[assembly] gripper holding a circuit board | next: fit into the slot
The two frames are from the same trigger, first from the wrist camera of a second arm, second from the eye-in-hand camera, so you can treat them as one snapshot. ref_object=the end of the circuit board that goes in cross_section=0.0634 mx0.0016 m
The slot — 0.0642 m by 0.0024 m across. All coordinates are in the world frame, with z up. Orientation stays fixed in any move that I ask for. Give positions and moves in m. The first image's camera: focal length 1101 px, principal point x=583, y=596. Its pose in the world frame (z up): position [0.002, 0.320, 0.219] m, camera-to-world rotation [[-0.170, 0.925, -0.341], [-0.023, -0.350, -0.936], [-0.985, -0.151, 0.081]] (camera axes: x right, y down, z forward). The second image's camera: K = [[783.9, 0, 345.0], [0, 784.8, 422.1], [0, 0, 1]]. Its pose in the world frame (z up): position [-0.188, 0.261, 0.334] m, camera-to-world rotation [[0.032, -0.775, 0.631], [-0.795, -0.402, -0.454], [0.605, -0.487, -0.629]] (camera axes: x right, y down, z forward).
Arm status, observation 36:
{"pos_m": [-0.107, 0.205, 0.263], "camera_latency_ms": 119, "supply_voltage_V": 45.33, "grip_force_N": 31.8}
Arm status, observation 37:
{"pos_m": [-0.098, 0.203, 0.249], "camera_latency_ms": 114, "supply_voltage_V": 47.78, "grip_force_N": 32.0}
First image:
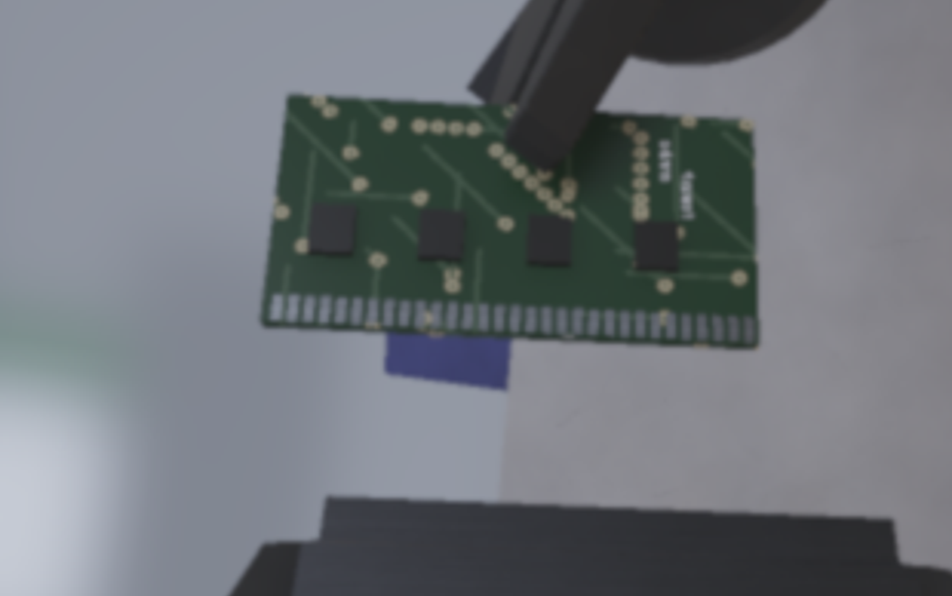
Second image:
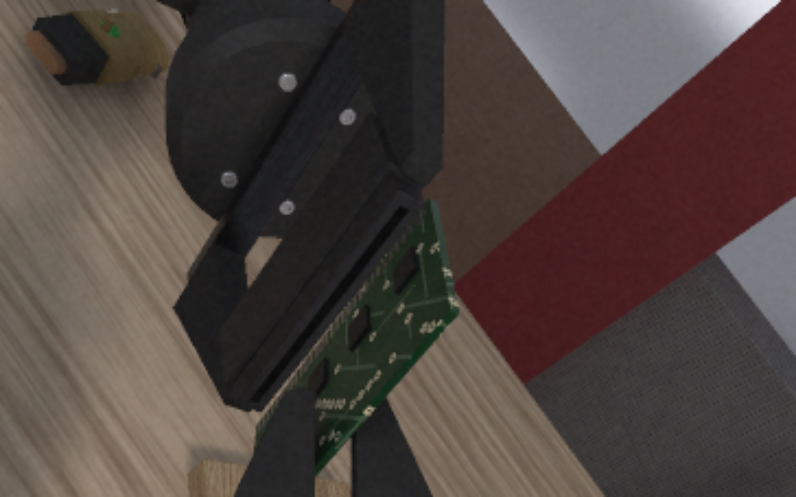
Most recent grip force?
32.0 N
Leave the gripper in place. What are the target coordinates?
[-0.098, 0.203, 0.249]
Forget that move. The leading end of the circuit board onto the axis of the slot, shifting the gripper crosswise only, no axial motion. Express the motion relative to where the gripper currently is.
[-0.001, -0.009, -0.013]
